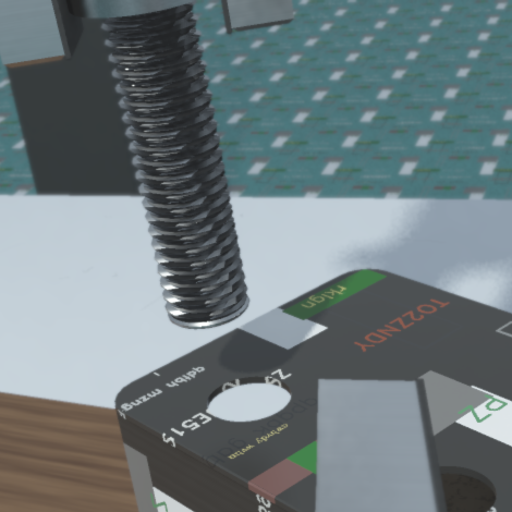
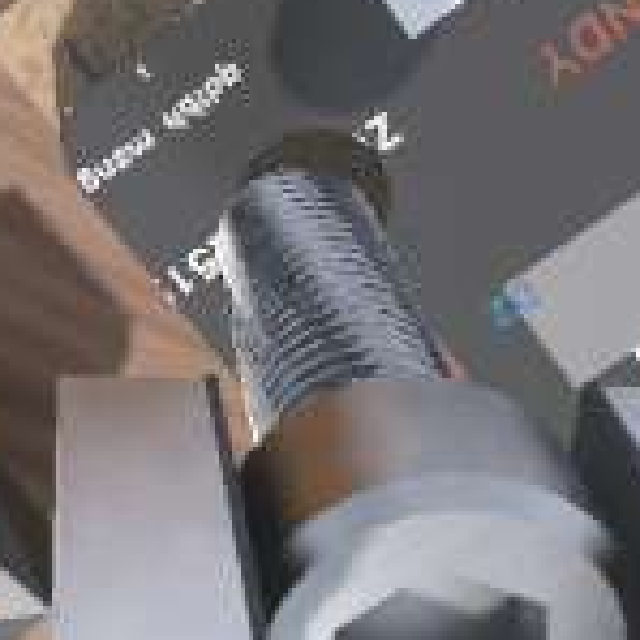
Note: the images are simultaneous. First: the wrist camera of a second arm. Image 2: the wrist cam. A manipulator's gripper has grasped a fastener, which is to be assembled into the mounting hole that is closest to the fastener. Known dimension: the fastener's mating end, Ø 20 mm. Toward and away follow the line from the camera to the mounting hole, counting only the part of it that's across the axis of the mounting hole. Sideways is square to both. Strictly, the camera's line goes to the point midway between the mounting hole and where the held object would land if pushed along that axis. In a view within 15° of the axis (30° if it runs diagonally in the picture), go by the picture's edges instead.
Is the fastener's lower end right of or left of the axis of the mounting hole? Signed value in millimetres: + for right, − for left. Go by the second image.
-4.1

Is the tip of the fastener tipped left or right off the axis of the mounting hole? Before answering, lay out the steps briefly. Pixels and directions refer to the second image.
Tip at [294, 241]
50 mm back along its center line: [359, 428]
If it were straight, that would be at [375, 428]
The difference has a component of 15.1 px left
At about 10.73 px/mm, that's 15.1 / 10.73 = 1.4 mm
Its tail end leans asin(1.4 / 50) = 2° that way, so its tip points right
=> right

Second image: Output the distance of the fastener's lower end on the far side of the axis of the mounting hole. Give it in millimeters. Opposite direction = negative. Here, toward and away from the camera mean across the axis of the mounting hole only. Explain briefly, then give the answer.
The second image: tip at [294, 241], mounting hole at [313, 203]
The first image: tip at [208, 310], mounting hole at [248, 398]
Let g be the gap along the axis, d the offset away from the second image's camera, and s the offset to the right in the second image
s ≈ -4.1 mm
In the second image it looks 3.1 mm out along the axis: 0.37 g + 0.93 d + 0.02 s = 3.1
In the first image it looks 21.7 mm out along the axis: 0.86 g - 0.47 d + 0.21 s = 21.7
Solving: g = 23.1 mm, d = -5.8 mm
=> -5.8
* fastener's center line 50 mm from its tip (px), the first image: [166, 100]
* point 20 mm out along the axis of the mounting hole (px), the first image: [237, 325]
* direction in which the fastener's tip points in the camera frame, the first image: [0.14, 0.84, 0.53]
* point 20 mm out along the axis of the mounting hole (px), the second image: [339, 257]
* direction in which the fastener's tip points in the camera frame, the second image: [0.02, -0.45, 0.89]
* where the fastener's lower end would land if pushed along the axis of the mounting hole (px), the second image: [267, 179]
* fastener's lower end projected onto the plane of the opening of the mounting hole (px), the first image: [223, 394]
